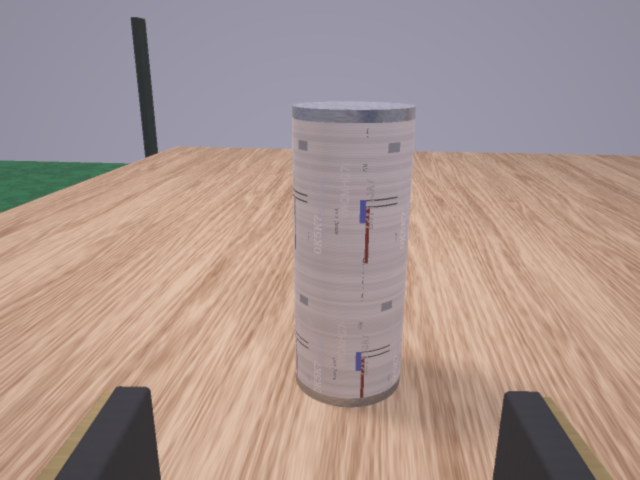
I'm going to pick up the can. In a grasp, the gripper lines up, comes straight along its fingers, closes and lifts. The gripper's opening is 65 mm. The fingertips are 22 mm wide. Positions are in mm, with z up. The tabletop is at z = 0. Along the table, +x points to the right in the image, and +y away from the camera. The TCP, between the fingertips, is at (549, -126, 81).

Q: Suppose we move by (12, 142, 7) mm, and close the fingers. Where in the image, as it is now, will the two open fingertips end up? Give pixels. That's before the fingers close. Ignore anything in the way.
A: (277, 211) and (422, 212)

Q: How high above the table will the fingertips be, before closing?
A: 88 mm

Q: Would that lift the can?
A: Yes

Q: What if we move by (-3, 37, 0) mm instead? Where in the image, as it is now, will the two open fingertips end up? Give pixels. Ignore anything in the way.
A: (189, 342) and (438, 345)

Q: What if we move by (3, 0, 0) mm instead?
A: (172, 440) and (511, 444)

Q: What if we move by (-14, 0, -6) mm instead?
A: (90, 463) and (422, 468)

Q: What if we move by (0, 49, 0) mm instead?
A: (209, 321) and (439, 323)

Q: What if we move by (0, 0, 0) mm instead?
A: (155, 440) and (494, 444)
